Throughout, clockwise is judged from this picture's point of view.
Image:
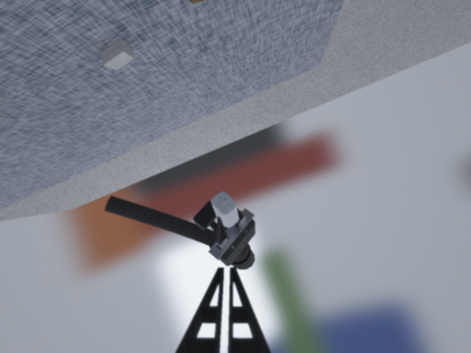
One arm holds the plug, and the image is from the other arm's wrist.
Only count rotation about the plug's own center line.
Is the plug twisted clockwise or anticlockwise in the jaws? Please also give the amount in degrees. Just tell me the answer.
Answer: clockwise, 11°
